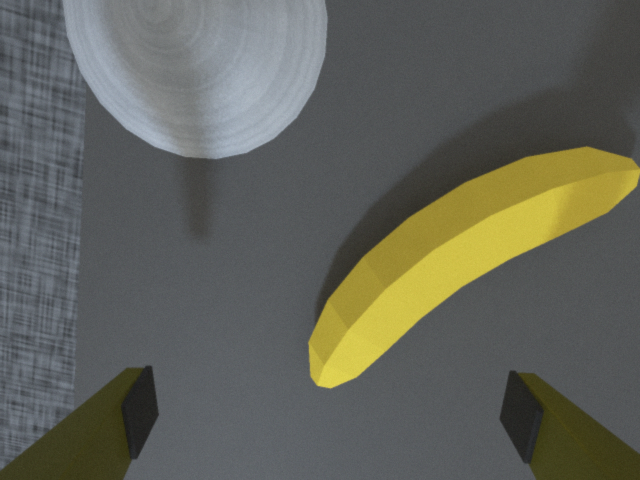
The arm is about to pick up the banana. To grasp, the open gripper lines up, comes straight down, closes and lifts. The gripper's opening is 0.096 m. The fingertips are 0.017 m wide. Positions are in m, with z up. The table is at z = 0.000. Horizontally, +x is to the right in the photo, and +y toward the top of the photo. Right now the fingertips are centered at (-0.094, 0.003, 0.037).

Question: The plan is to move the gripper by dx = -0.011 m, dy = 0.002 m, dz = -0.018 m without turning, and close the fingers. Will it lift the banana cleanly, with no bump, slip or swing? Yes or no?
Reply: No

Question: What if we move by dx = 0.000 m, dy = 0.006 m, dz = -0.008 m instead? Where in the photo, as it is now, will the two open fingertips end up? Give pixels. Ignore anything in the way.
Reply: (164, 354) and (494, 358)

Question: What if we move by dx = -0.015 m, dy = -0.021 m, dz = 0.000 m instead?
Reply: (113, 449) and (440, 453)
